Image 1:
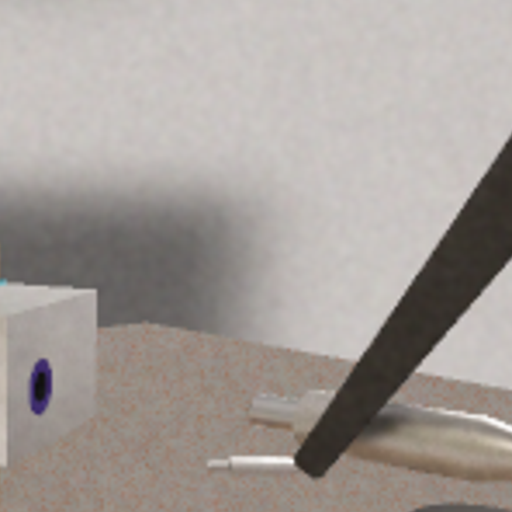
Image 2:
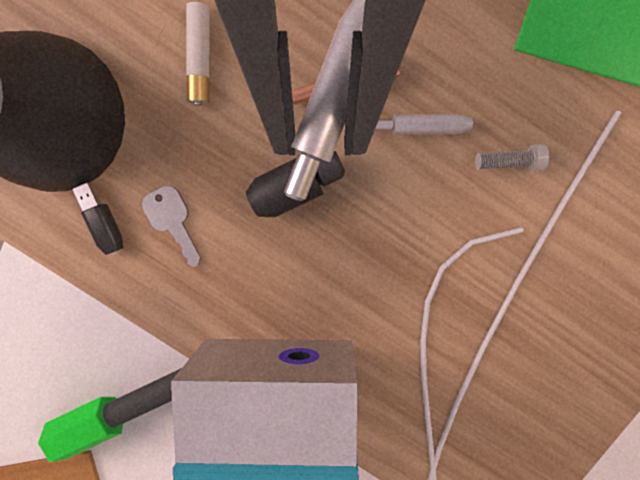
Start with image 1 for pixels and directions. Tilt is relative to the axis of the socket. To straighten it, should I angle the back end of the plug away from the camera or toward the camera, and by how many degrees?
Away from the camera, 22 degrees
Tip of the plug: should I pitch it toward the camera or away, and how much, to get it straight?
Toward, 22°
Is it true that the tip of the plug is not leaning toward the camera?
Yes
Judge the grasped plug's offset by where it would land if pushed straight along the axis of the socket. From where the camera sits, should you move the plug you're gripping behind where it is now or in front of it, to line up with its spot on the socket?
In front
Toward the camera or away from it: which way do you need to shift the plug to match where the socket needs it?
Toward
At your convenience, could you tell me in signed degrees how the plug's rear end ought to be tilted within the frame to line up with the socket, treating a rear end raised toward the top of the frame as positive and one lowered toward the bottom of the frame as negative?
+3°
